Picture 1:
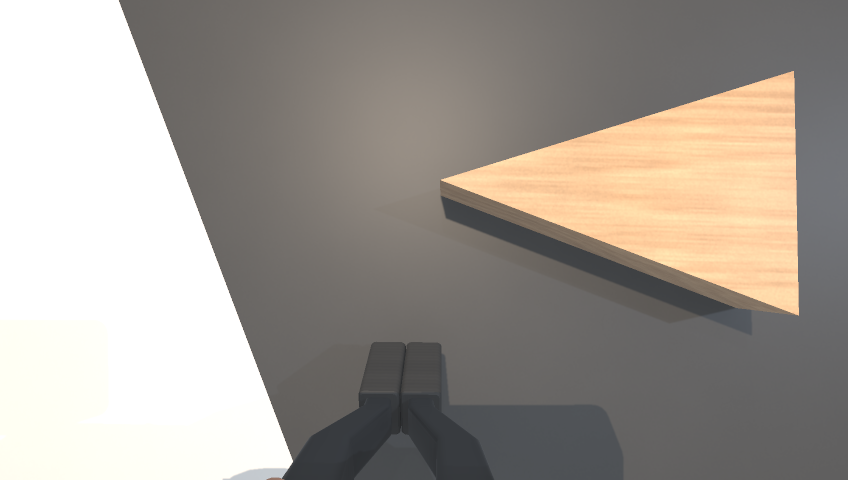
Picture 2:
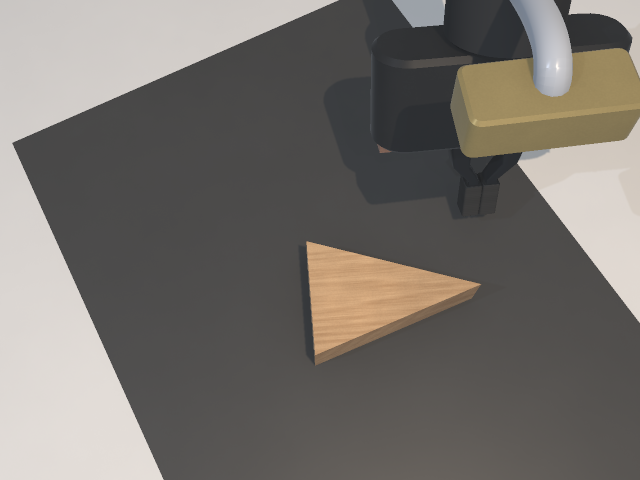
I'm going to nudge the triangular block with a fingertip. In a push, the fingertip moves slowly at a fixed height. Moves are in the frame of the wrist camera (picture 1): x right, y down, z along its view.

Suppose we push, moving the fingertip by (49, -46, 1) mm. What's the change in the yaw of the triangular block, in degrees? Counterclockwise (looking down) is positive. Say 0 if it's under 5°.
-17

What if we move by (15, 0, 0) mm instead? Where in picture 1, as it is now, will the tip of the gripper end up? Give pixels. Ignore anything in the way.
(458, 360)
